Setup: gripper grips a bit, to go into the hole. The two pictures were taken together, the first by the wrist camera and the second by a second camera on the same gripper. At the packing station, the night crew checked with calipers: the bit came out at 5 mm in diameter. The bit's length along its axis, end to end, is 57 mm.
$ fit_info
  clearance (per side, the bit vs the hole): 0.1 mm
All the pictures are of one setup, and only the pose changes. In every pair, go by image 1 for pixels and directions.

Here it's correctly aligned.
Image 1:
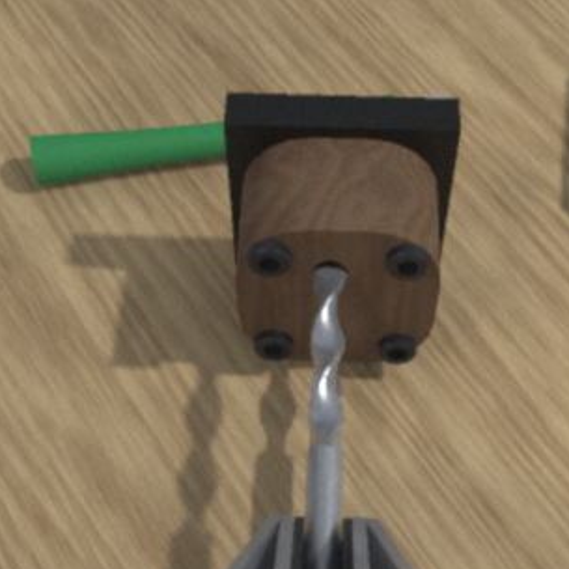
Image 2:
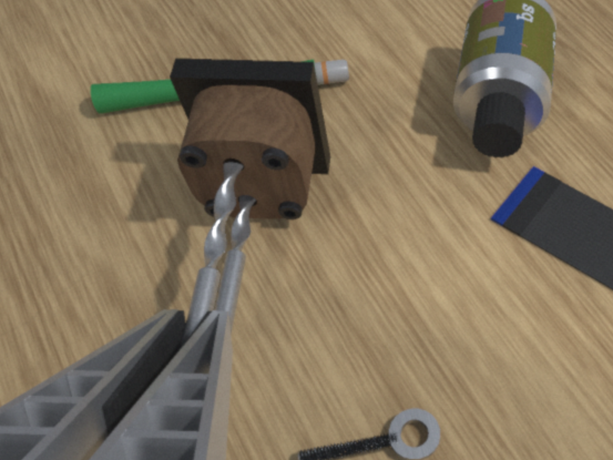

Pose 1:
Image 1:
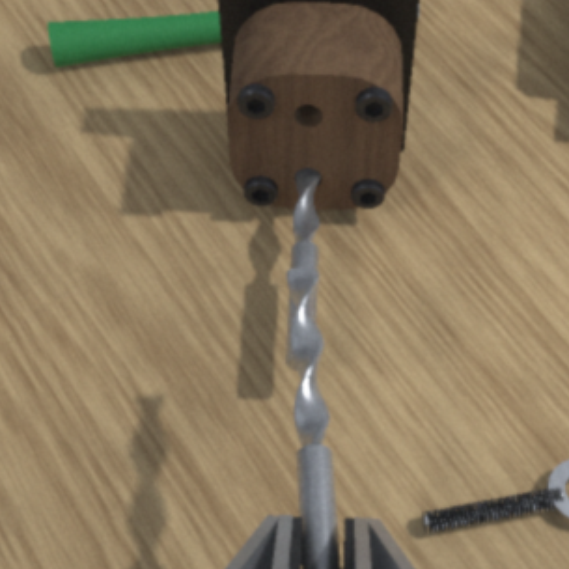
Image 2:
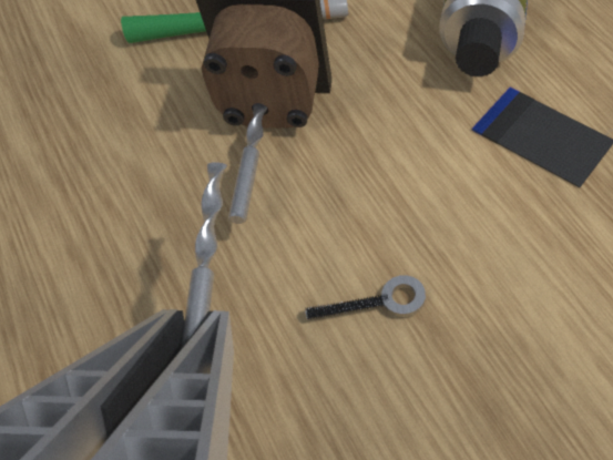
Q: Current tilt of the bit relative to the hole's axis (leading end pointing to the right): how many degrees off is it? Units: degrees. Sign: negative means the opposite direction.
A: -5

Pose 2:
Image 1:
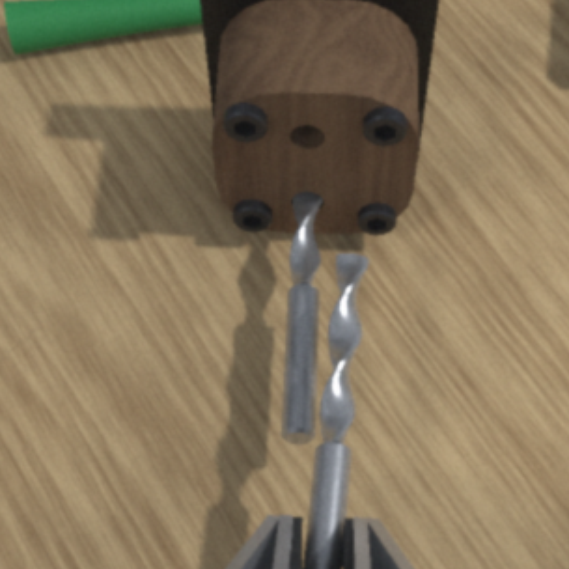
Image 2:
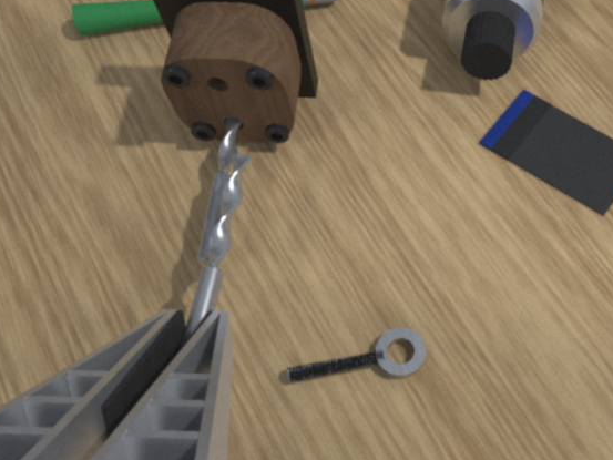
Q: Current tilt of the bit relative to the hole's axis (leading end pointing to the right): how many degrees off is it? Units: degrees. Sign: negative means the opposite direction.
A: +4
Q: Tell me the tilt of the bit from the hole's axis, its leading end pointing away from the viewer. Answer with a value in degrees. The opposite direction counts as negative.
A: 0

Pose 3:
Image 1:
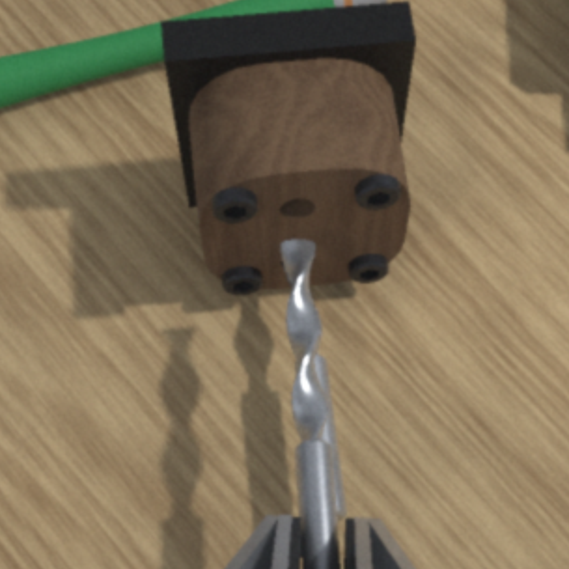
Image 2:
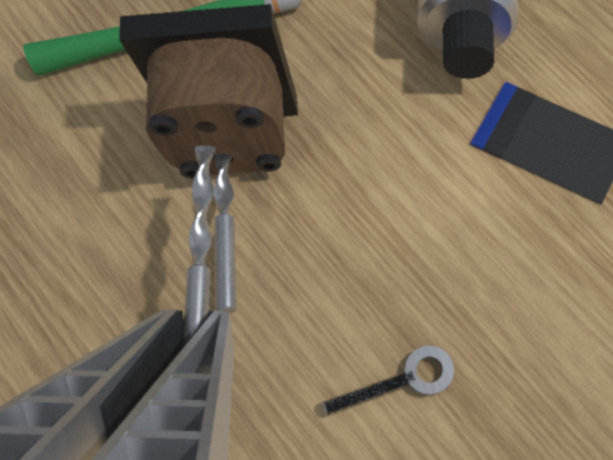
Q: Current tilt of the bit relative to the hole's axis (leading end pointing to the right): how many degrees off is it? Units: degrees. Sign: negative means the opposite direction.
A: +3
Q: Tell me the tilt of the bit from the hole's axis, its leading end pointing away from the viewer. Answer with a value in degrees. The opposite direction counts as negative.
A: +1
